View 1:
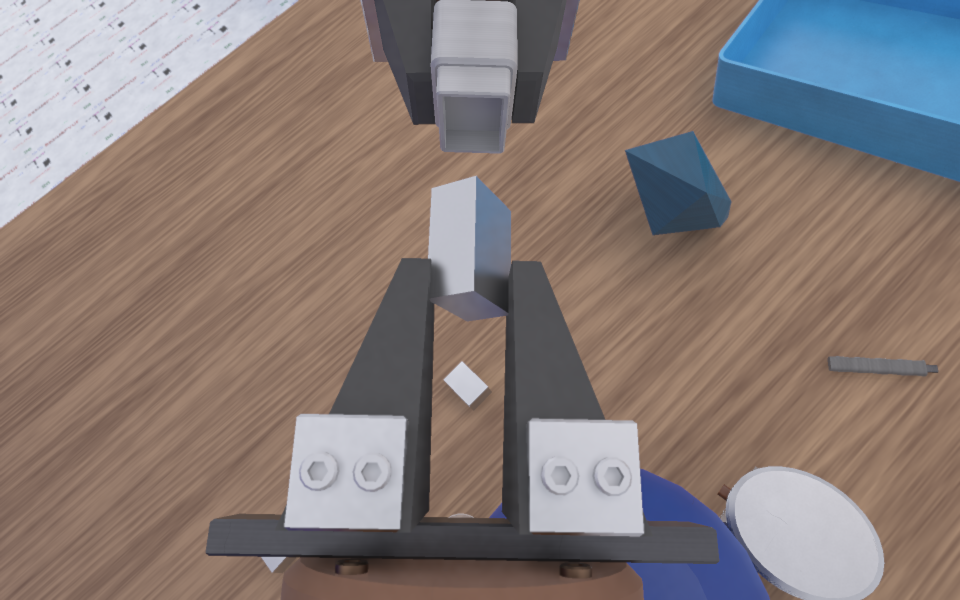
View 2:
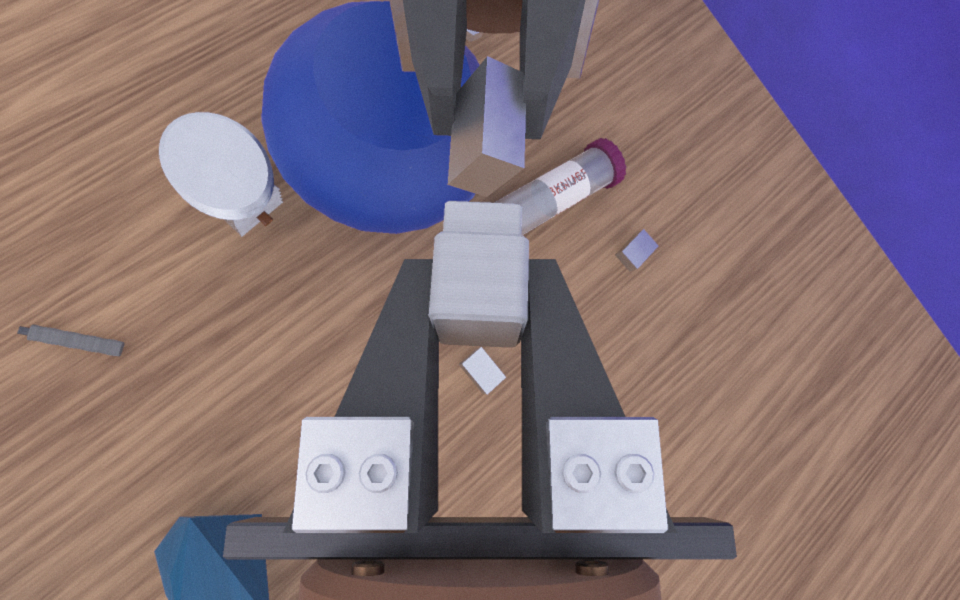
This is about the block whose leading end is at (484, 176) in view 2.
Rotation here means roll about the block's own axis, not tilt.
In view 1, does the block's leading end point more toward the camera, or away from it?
away

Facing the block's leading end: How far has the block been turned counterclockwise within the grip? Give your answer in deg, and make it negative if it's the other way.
-29.7

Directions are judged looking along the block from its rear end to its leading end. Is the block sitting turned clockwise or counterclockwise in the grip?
counterclockwise

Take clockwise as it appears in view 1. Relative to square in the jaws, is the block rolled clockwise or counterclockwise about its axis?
counterclockwise
